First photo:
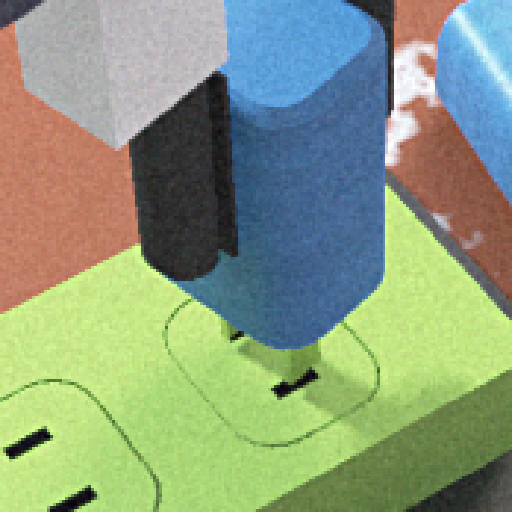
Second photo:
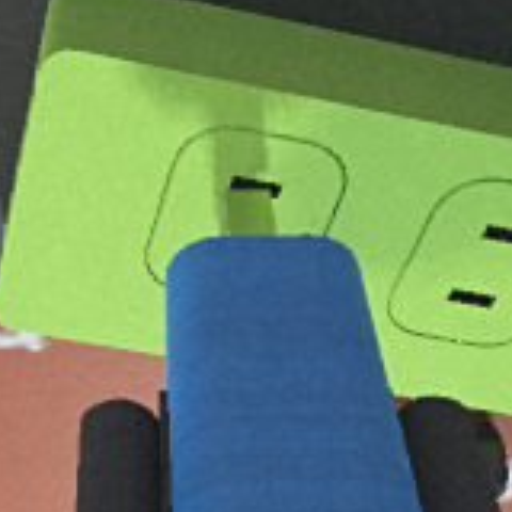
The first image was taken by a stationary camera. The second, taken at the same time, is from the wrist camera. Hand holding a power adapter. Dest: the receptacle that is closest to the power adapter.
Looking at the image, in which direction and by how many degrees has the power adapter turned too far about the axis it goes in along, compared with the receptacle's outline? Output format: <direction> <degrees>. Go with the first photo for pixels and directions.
counterclockwise 14
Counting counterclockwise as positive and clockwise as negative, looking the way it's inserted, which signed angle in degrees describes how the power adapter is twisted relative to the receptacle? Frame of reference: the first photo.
14°
